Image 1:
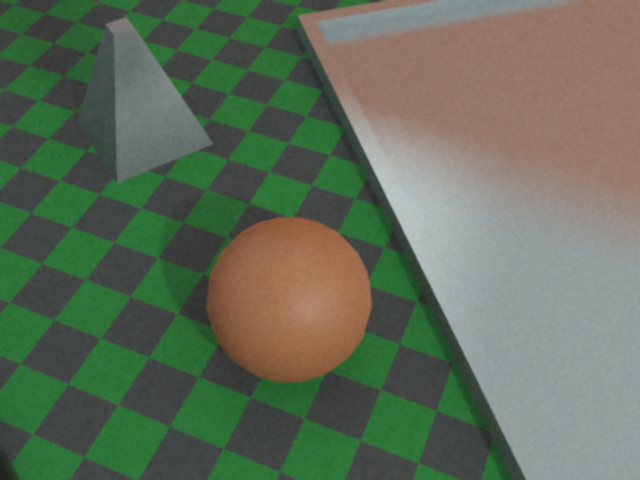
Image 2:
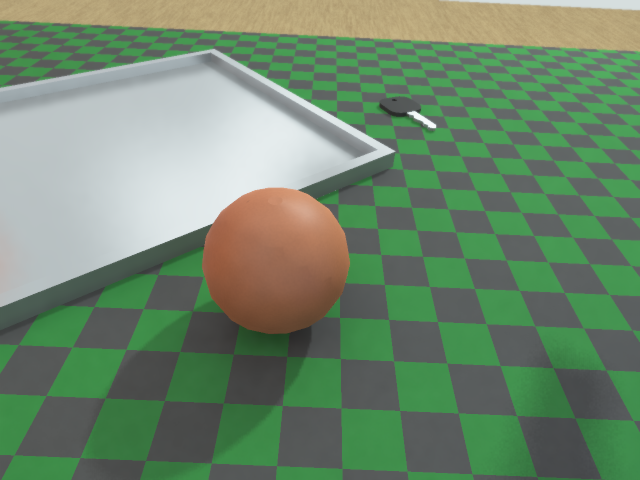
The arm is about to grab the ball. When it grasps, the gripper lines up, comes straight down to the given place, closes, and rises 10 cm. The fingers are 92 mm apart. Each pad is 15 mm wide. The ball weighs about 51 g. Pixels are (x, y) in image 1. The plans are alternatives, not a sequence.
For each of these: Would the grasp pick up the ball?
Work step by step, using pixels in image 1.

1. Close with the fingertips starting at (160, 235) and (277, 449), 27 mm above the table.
Way in: clear.
The fingers overlap it by 19 mm from their tips.
They meet a corner or a slope.
That's too steep for friction to hold.
Answer: No

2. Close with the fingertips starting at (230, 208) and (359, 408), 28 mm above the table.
Way in: clear.
The fingers overlap it by 27 mm from their tips.
Width at the pads: 54 mm
Once gripped, the pads press on it about 10° from head-on.
Weight: about 51 g
Center of mass: (289, 299), 1 mm horizontally from the middle of where it's gripped
The pads can hold that.
Answer: Yes

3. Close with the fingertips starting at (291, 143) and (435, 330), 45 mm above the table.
Way in: clear.
The fingers overlap it by 1 mm from their tips.
They meet a corner or a slope.
That's too steep for friction to hold.
Answer: No

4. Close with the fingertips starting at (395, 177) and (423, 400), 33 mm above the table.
Way in: clear.
Between the pads: nothing. They close 6 mm to the side of it.
Answer: No

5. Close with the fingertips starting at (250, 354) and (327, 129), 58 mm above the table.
Way in: clear.
Between the pads: nothing. They close 3 mm short of it.
Answer: No
